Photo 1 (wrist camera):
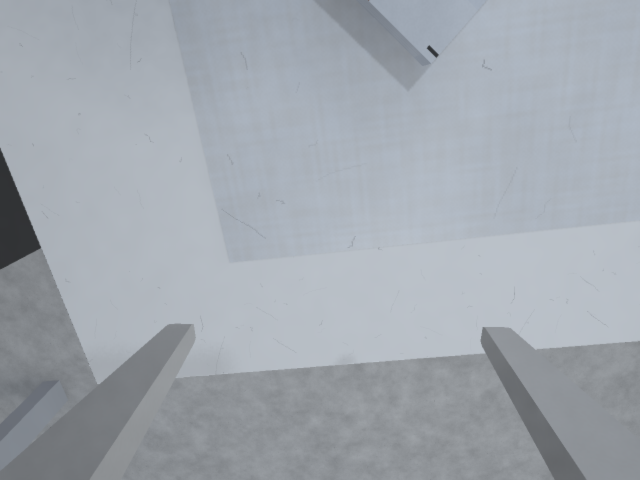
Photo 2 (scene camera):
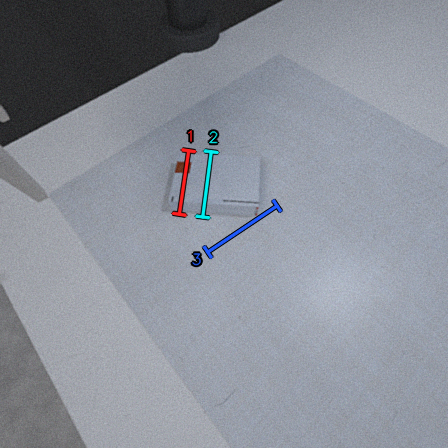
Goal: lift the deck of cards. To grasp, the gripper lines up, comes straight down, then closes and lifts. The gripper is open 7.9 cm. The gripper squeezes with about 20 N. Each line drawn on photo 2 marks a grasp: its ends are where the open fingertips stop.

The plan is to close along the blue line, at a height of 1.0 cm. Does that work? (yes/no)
no
